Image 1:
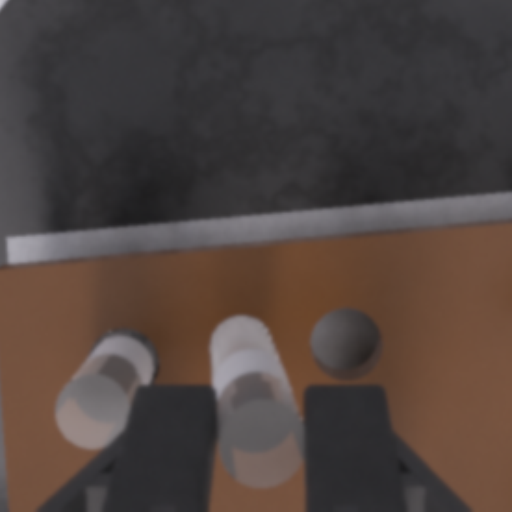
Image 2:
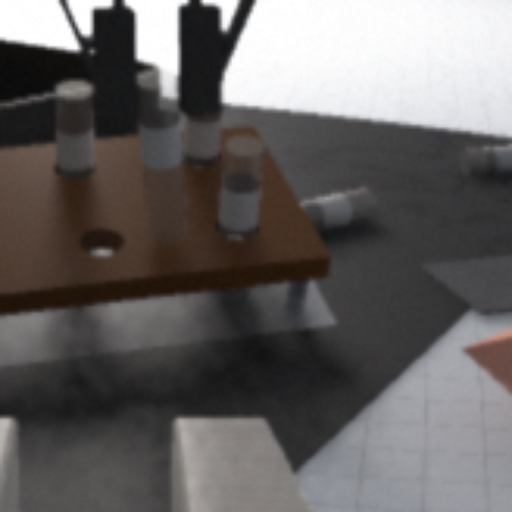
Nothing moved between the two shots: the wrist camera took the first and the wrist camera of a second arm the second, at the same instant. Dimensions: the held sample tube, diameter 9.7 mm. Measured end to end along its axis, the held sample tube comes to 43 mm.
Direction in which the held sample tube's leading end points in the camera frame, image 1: [-0.10, 0.04, 0.99]
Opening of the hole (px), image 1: (346, 344)
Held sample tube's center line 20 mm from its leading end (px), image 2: (162, 164)

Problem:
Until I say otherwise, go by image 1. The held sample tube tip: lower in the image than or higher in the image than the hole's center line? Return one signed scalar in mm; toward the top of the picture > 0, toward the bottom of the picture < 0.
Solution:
+0.1

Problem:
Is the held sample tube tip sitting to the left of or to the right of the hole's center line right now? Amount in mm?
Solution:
16.3 mm left
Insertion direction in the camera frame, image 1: [0.00, 0.05, 1.00]
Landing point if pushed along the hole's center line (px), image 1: (241, 343)
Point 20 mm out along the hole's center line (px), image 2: (102, 172)
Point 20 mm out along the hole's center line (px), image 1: (356, 379)
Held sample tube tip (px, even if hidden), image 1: (241, 346)
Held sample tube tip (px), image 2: (167, 233)
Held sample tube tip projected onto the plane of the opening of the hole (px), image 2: (167, 238)
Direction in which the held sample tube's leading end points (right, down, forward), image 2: [0.08, 0.74, 0.66]
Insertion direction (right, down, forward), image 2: [-0.02, 0.75, 0.67]
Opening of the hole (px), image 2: (101, 241)

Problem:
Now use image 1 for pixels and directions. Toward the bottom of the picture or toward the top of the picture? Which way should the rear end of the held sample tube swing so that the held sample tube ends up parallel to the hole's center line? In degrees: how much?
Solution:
1° up

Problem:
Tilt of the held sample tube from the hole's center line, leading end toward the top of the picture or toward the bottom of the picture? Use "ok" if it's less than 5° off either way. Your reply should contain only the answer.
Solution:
ok
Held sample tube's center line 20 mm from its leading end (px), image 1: (249, 383)
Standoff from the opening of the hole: 1.5 mm

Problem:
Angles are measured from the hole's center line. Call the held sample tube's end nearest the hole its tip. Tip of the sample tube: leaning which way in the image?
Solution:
Left

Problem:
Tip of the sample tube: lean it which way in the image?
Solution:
Right
